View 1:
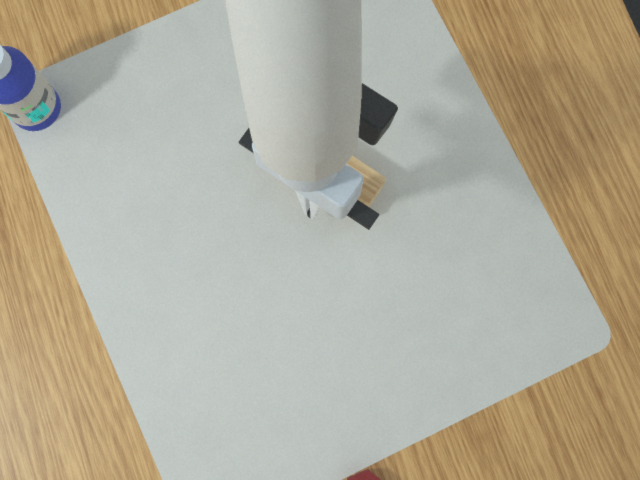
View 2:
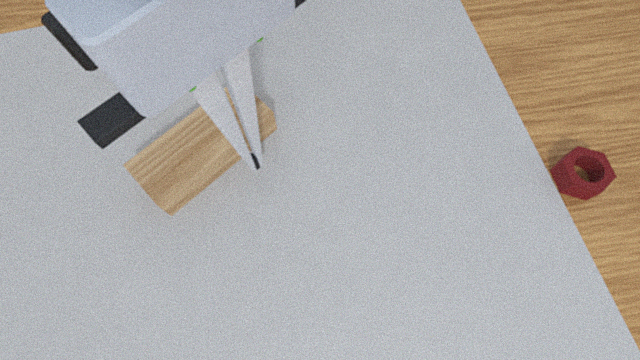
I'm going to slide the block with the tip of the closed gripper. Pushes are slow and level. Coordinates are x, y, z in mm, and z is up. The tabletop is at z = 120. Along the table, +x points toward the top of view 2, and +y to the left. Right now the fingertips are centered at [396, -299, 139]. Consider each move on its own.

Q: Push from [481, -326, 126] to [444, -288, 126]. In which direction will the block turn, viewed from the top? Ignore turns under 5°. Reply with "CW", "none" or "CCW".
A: none

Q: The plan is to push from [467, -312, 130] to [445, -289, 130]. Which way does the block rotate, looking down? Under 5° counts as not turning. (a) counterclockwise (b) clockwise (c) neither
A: c

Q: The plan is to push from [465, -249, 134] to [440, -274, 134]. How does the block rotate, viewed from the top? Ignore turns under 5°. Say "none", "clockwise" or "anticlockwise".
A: clockwise

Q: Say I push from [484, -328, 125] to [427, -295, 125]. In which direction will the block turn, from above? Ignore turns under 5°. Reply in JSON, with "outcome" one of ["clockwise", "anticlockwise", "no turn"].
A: {"outcome": "clockwise"}

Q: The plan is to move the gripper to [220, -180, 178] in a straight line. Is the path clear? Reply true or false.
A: true

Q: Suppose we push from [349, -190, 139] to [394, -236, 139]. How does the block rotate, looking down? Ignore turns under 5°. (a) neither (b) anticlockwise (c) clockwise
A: a

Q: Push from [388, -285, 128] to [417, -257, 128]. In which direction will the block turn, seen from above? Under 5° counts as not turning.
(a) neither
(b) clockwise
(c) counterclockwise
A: a

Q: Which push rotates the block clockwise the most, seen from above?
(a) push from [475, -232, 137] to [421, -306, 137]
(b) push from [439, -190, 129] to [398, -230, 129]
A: (a)

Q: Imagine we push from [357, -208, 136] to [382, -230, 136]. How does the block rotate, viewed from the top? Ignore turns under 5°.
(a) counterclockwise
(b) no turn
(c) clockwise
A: b

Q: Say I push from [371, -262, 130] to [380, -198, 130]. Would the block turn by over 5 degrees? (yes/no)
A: yes

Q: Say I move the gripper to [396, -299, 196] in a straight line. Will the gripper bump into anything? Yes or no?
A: No

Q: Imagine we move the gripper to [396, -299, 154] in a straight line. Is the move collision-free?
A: Yes

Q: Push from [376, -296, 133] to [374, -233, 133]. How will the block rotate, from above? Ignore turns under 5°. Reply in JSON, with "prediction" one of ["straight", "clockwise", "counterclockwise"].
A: {"prediction": "clockwise"}

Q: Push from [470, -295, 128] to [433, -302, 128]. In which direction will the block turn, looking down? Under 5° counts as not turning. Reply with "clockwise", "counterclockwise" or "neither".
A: clockwise
